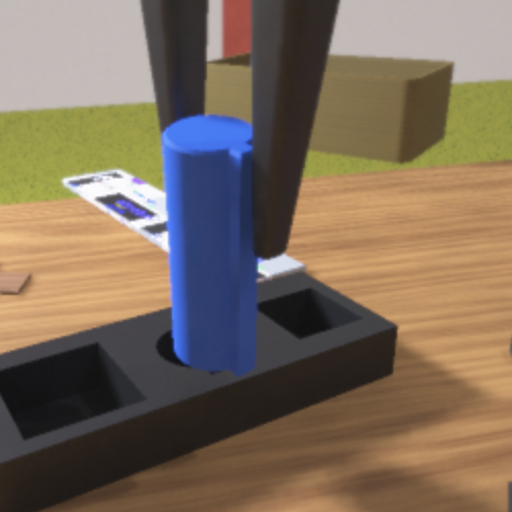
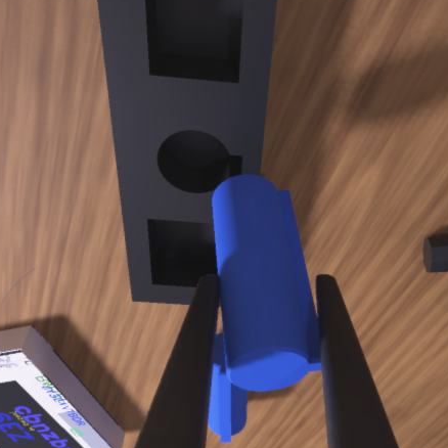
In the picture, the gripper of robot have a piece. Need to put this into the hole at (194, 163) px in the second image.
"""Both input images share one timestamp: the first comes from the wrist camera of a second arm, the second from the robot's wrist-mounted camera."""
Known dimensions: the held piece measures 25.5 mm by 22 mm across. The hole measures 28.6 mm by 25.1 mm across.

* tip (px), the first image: (213, 346)
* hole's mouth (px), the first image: (196, 345)
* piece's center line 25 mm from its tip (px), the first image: (212, 273)
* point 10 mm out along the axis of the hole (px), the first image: (196, 317)
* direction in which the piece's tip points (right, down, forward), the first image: [0.05, 0.86, 0.51]
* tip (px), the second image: (245, 198)
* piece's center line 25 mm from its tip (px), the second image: (253, 254)
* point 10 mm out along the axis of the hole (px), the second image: (191, 180)
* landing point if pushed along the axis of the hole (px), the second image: (246, 179)
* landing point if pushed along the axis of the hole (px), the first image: (213, 378)

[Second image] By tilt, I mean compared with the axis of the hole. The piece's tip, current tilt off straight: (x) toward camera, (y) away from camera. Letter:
x

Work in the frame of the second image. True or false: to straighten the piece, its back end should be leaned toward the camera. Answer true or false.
true

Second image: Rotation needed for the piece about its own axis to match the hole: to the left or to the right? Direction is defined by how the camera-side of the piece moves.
right

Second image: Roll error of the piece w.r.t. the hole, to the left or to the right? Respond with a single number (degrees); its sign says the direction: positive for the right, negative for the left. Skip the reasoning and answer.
-6

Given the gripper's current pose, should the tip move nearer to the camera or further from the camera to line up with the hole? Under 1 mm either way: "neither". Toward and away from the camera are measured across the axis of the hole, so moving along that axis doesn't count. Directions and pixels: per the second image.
nearer

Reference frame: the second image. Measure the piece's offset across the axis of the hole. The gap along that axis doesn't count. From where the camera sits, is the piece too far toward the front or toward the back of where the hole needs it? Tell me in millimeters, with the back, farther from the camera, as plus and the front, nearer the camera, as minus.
+3.7 mm

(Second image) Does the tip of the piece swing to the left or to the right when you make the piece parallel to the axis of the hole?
right

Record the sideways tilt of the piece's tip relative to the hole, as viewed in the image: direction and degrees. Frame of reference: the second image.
Left, 8°
